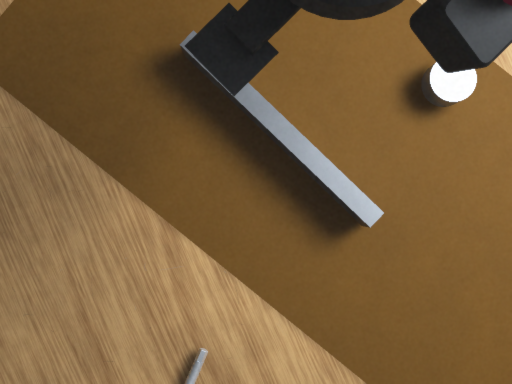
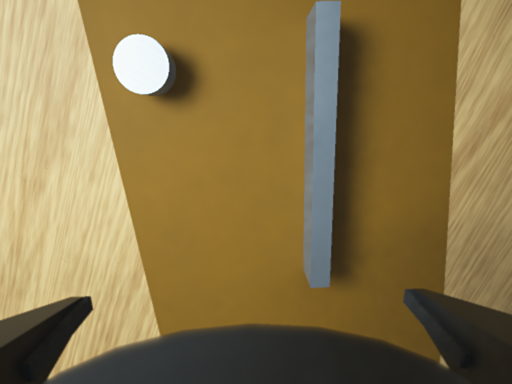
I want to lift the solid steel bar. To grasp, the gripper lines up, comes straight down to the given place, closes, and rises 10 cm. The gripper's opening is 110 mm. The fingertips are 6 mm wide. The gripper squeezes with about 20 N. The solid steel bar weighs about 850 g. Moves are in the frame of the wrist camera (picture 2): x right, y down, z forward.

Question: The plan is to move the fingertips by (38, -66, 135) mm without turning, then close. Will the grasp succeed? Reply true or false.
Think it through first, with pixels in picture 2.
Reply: Open fingertips: (233, 159) and (364, 157)
Their height above the table: 6 mm
Way in: clear.
The fingers overlap it by 25 mm from their tips.
Width at the pads: 15 mm
Once gripped, the pads press on it head-on.
Weight: about 850 g
Center of mass: (318, 159), 1 mm horizontally from the middle of where it's gripped
The pads can hold that.
Answer: true

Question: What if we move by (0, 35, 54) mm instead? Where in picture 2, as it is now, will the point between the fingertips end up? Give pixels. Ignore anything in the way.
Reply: (252, 324)

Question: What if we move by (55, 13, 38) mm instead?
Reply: (363, 294)

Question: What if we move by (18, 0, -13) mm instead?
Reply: (308, 314)

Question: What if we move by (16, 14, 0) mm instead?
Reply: (295, 338)

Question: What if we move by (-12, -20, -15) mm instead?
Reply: (207, 250)

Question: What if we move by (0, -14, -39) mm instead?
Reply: (246, 304)
